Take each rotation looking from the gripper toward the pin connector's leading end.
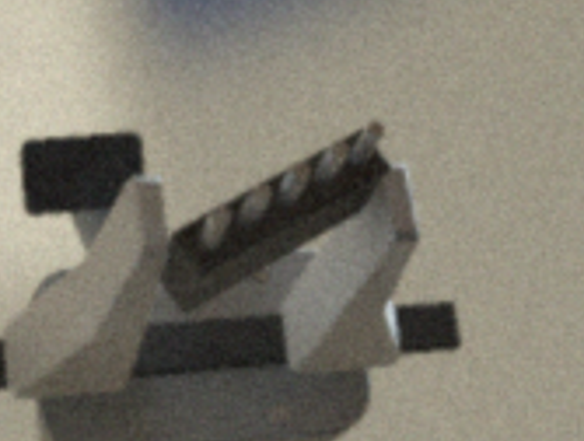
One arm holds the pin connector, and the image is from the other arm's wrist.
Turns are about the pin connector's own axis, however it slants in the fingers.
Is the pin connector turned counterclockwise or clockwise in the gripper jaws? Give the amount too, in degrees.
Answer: 27° clockwise
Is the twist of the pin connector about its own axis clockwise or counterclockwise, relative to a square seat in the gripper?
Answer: Clockwise
